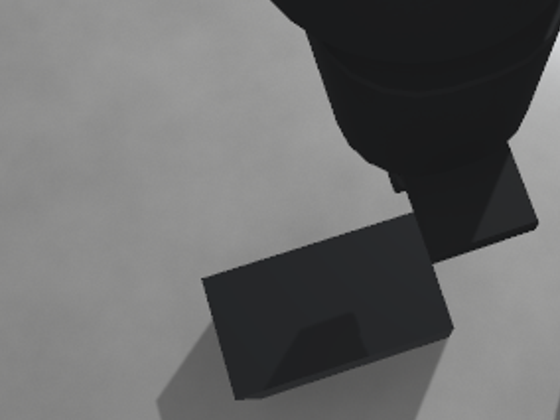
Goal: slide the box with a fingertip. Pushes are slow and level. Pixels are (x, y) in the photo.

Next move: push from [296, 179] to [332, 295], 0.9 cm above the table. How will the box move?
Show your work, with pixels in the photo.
In the photo, it goes mostly down.
The center of mass is at [333, 310].
The push's line passes through the center of mass.
Pushing down, through the center of mass, slides it with almost no turn.
Answer: It slides along with almost no turn.
